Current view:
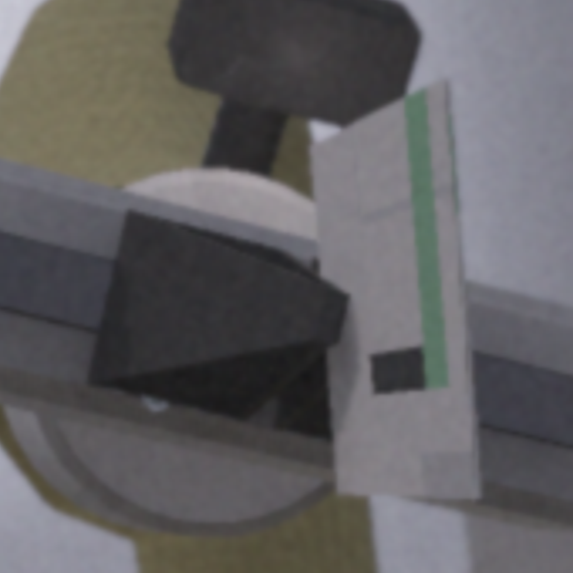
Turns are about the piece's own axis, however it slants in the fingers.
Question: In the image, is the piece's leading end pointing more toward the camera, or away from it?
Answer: Toward
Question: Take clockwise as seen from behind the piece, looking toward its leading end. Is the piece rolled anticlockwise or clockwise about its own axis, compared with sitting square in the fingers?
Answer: Clockwise
